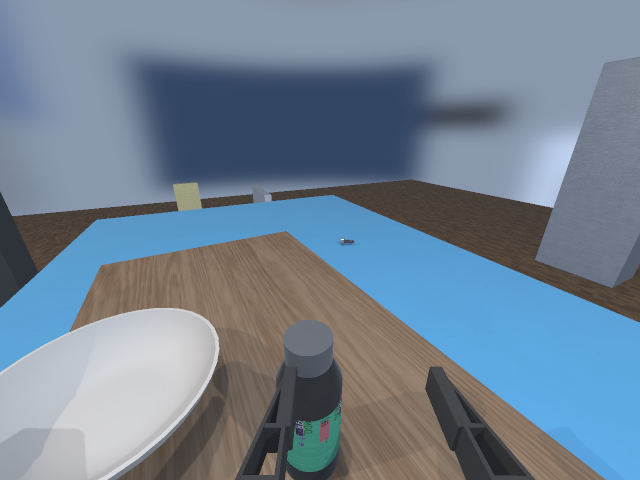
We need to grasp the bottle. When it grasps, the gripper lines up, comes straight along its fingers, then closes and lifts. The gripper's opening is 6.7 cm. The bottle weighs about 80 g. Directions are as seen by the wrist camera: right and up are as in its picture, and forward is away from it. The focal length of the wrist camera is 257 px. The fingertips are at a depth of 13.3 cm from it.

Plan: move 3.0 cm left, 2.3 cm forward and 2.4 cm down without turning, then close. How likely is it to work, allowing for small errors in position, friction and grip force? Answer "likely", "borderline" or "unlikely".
likely

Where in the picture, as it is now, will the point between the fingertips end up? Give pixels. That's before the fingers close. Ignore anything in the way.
(306, 397)

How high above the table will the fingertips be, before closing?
6.0 cm

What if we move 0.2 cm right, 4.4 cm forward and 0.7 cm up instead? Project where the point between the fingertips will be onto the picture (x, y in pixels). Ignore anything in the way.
(355, 334)

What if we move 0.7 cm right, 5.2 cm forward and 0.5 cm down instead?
(359, 346)
